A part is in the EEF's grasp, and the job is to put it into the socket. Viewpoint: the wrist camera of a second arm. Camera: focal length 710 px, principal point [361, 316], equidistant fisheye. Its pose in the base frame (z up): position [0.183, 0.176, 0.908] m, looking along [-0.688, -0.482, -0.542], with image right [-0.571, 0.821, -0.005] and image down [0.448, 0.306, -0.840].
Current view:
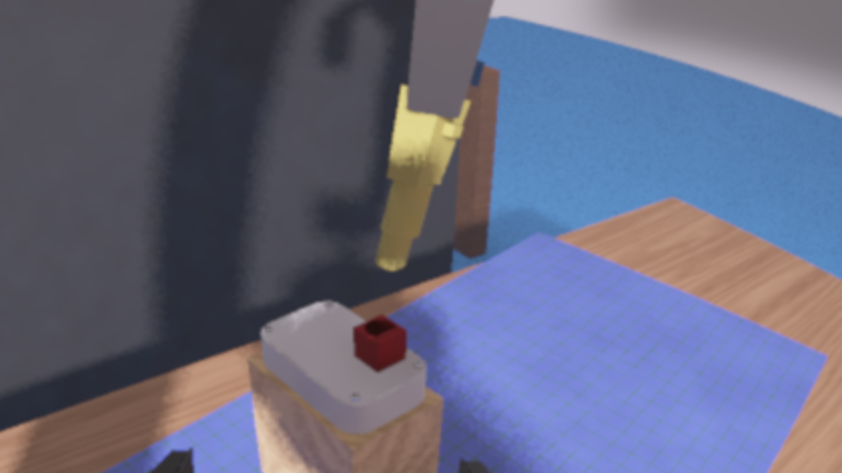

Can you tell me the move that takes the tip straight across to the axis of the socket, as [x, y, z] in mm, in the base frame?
[-1.6, -5.5, 0.0]

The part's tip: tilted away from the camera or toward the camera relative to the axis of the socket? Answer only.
toward

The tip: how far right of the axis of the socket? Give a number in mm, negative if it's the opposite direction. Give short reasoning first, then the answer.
Tip at [390, 265], socket at [380, 327]
Gap along the axis ≈ 30.8 mm
Pushed straight in, it lands at [389, 334]
Its miss has a component of 9.6 px right
Scale that way ≈ 2.51 px/mm
Offset = 9.6 / 2.51 = 3.8 mm
=> +3.8

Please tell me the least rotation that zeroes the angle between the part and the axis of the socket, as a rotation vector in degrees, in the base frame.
[6, 17, 0]

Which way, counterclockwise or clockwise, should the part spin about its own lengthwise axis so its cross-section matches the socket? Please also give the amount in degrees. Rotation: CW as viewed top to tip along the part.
Hard to tell from this view: probably between 27° clockwise and 1° counterclockwise. A closer look or another angle would help.

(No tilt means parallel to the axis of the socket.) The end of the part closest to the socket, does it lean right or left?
It leans left.

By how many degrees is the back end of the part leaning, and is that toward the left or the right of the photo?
14°, toward the right.

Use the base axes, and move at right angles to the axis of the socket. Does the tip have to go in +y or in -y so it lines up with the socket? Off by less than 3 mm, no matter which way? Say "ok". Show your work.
Move right ≈ -3.8 mm, along [-0.54, 0.84, 0.00]
Move away from the camera ≈ 4.3 mm, along [-0.84, -0.54, 0.00]
y: -3.8 × 0.84 + 4.3 × -0.54 = -5.5 mm
=> -y

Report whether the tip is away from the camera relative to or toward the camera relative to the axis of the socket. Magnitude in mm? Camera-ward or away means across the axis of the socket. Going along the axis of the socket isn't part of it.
toward, 4.3 mm

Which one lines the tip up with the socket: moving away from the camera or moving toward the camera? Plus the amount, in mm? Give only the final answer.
away, 4.3 mm

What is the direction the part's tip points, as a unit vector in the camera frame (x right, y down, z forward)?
[-0.24, 0.90, 0.37]

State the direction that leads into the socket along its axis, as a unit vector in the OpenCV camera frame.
[0.01, 0.84, 0.54]

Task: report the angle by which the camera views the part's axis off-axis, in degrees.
73°

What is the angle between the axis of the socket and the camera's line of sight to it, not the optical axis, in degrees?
56°

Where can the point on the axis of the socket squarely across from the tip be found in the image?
[380, 259]
